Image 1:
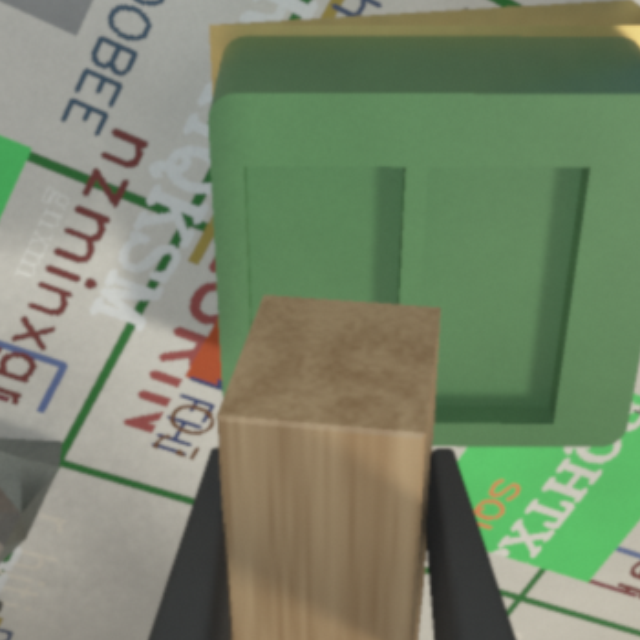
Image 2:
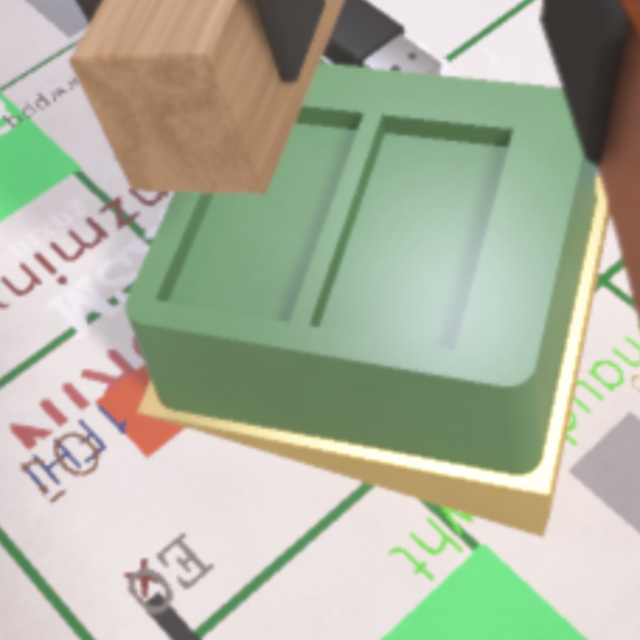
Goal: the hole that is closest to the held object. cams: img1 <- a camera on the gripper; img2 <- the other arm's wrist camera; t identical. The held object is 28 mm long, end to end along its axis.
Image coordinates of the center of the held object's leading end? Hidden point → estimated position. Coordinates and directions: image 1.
[349, 445]

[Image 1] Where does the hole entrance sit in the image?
[324, 303]

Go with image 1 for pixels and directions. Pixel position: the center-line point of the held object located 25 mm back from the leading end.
[323, 570]

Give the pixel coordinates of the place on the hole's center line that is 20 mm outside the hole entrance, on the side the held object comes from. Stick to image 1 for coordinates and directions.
[323, 375]

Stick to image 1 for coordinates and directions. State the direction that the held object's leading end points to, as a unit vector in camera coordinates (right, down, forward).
[0.16, -0.51, 0.85]

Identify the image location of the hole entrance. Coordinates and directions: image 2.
[263, 202]

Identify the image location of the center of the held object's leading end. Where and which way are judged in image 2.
[245, 88]

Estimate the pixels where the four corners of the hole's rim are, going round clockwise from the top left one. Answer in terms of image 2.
[241, 99], [364, 112], [289, 322], [154, 300]

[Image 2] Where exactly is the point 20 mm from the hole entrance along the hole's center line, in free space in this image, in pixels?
[243, 124]

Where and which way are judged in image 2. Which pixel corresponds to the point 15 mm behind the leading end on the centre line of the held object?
[216, 18]

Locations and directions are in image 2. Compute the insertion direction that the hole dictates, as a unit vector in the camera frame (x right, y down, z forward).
[0.20, 0.74, 0.65]

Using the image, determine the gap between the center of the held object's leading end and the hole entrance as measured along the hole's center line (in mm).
32 mm

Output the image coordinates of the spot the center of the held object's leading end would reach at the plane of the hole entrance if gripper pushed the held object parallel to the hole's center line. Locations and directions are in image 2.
[277, 219]

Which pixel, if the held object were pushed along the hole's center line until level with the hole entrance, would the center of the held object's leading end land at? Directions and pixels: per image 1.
[346, 321]

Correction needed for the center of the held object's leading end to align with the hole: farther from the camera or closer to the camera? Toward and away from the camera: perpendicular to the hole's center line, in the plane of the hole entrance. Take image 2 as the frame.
Farther

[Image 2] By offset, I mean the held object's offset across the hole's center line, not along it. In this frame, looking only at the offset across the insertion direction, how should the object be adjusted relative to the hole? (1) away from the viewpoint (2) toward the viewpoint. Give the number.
1

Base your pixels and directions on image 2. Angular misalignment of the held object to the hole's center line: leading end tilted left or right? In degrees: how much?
Right, 7 degrees

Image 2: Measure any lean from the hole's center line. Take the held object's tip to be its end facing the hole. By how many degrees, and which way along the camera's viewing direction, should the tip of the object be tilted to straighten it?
5° away from the camera

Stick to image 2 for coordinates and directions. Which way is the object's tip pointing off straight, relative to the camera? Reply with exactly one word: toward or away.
toward

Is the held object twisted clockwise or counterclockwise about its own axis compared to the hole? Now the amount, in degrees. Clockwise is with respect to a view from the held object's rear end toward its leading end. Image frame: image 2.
0 degrees

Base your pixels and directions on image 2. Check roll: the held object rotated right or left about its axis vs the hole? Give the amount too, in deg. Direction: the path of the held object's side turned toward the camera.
0 degrees

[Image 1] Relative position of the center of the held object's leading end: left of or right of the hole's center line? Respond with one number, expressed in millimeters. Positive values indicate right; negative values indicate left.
4

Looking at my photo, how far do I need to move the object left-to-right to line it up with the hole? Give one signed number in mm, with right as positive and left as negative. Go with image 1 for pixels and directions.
-4 mm
